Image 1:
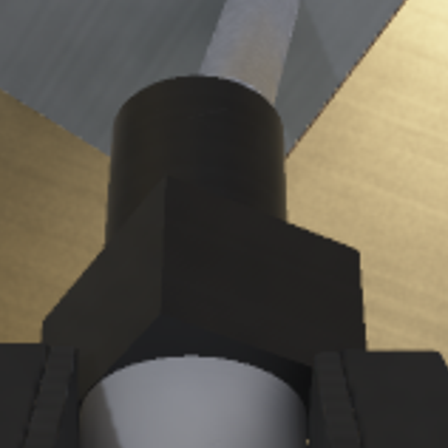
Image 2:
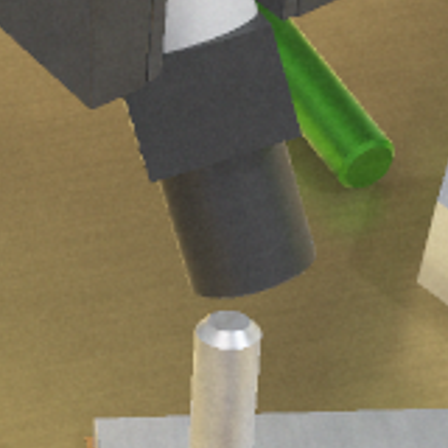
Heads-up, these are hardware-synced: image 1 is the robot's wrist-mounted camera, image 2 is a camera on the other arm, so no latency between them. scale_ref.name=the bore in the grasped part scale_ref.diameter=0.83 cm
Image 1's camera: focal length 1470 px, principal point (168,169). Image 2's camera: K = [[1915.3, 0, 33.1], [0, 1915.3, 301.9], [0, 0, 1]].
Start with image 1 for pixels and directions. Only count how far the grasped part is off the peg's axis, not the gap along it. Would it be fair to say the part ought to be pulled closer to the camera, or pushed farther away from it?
pushed

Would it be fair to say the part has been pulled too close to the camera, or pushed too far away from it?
pulled

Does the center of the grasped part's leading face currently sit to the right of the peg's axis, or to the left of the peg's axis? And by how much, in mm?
Left, 1.9 mm

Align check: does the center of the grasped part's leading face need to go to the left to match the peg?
No

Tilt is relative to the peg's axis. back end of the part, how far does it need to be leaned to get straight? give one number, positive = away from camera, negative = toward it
-17.3°

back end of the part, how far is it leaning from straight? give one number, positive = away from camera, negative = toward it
+17.3°

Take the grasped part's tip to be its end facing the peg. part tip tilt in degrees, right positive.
-12.9
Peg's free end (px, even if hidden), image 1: (225,122)
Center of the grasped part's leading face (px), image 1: (197,134)
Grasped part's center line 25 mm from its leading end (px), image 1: (194,379)
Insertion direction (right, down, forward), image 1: [0.17, -0.46, 0.87]
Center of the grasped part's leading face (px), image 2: (253,272)
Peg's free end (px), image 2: (228,321)
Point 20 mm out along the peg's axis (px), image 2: (239,165)
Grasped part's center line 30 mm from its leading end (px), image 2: (180,21)
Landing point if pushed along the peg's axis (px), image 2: (249,325)
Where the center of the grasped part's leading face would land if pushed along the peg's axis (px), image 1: (209,100)

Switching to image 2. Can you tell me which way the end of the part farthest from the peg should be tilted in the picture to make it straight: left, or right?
Right

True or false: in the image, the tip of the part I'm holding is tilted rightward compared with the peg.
True

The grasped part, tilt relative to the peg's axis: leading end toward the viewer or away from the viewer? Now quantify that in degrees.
Toward, 9.8°

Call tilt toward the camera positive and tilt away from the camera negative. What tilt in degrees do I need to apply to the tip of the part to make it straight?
-9.8°
